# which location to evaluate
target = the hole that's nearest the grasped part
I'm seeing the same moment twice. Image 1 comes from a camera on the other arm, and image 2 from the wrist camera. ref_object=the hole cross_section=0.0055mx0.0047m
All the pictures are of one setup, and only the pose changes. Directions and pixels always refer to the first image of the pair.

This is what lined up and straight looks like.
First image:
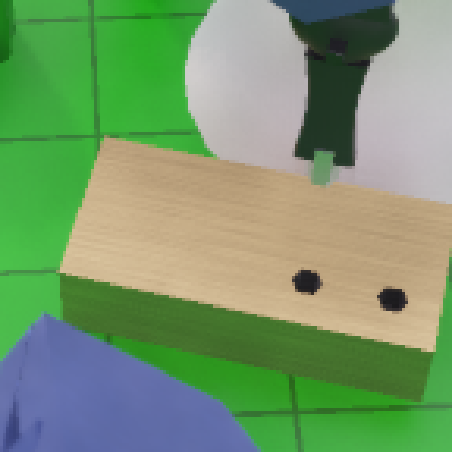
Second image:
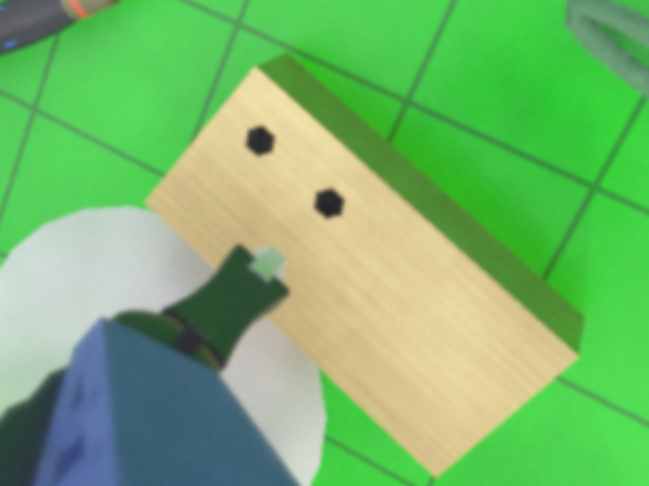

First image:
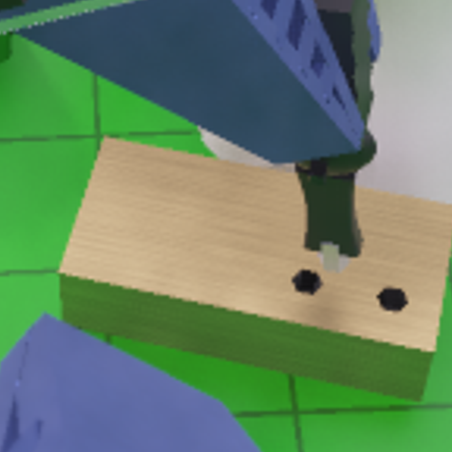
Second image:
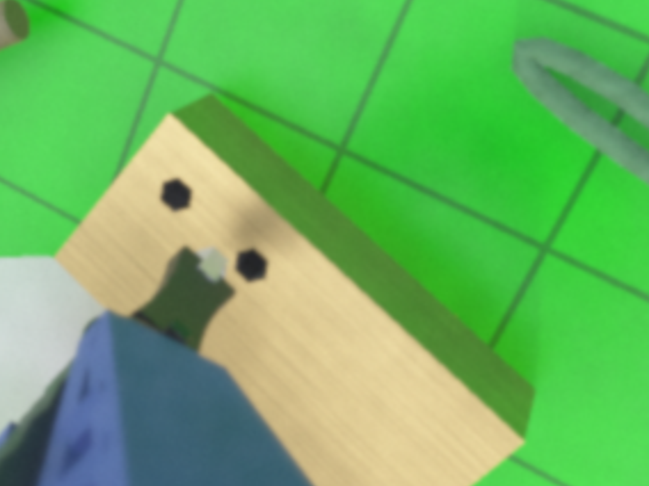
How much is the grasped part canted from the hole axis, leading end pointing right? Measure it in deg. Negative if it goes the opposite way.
6.9

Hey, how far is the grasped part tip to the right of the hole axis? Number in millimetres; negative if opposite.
4.0

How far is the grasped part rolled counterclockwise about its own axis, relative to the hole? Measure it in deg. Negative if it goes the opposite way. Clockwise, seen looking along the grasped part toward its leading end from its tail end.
-1.8

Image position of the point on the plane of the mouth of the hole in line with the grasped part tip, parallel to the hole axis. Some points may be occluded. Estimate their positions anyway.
x=330, y=285

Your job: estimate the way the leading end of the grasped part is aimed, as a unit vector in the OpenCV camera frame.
[0.17, 0.57, 0.80]

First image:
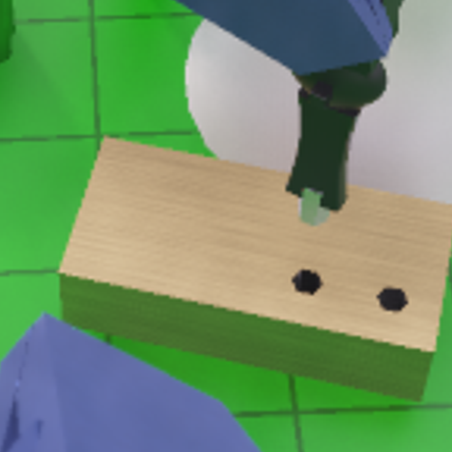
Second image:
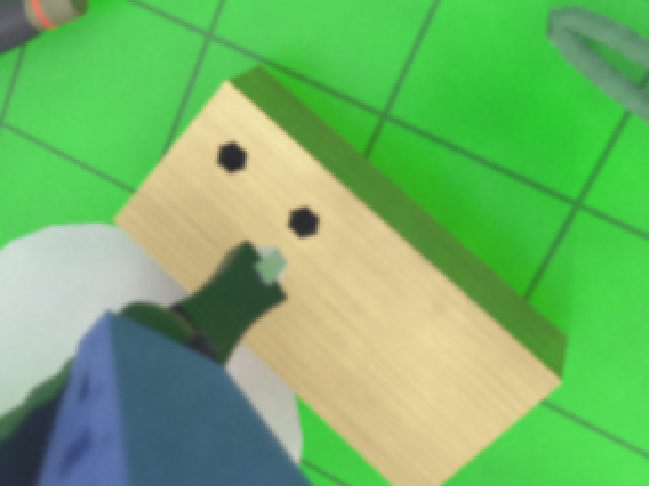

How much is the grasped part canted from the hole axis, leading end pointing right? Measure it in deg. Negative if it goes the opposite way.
-0.8

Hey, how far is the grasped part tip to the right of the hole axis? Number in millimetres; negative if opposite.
-0.6

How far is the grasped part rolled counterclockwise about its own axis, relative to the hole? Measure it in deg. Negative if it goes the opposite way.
-14.9

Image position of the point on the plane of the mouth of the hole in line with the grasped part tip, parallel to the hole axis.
x=302, y=289

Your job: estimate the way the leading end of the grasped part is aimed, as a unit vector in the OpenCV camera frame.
[0.02, 0.64, 0.77]

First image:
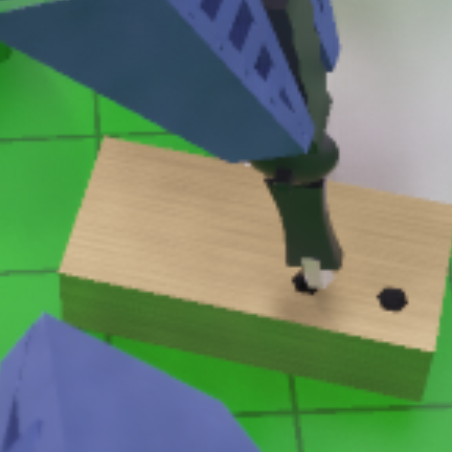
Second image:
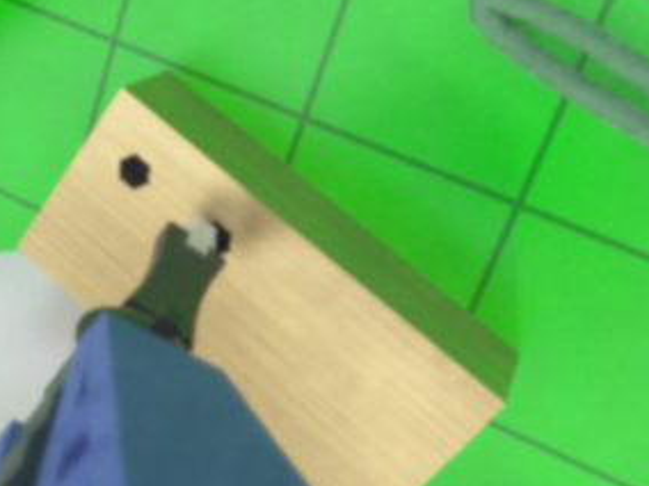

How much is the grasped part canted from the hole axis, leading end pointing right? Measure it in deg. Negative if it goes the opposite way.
11.9

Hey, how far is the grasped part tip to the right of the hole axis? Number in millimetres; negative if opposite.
1.8

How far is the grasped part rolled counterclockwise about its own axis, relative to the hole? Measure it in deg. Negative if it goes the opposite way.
-1.0

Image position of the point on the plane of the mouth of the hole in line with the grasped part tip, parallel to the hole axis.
x=317, y=284

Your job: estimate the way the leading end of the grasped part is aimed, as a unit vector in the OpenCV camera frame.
[0.24, 0.62, 0.75]
